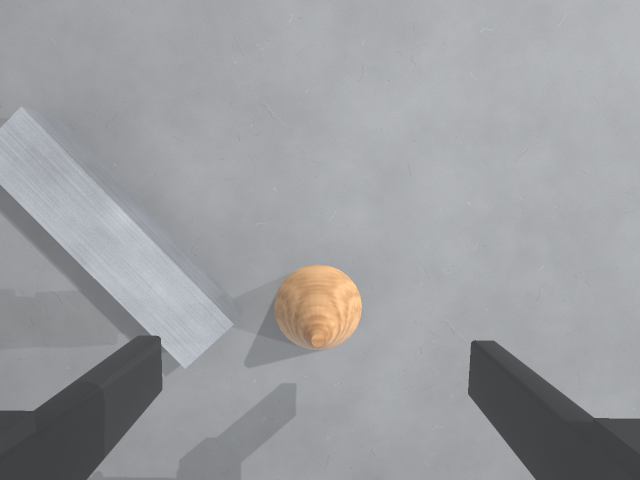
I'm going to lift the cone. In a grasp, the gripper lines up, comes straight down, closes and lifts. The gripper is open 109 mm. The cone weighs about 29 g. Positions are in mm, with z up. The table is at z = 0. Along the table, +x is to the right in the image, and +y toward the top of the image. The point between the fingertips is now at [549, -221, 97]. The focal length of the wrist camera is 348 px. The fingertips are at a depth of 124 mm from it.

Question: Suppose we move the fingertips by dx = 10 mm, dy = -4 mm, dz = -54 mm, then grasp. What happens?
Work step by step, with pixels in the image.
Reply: Open fingertips: [230, 323] and [443, 326]
Their height above the table: 43 mm
Way in: clear.
The fingers overlap it by 11 mm from their tips.
Width at the pads: 15 mm
Once gripped, the pads press on it about 25° from head-on.
Weight: about 29 g
Center of mass: [317, 315], 1 mm horizontally from the middle of where it's gripped
The pads can hold that.
Answer: It's held firmly, and lifts cleanly.

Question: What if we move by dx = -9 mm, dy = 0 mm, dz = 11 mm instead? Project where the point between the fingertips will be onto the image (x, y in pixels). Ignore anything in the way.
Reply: [288, 381]

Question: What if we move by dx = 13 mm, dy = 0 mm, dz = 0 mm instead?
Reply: [353, 365]

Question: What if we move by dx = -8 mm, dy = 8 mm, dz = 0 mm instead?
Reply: [292, 342]

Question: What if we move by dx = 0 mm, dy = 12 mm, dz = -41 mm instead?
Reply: [316, 302]

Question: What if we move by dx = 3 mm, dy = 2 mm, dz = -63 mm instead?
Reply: [322, 307]

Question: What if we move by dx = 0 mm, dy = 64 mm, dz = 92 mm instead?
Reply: [306, 112]

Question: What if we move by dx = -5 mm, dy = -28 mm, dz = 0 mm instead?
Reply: [303, 440]

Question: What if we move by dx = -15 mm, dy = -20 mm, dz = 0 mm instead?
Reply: [274, 418]
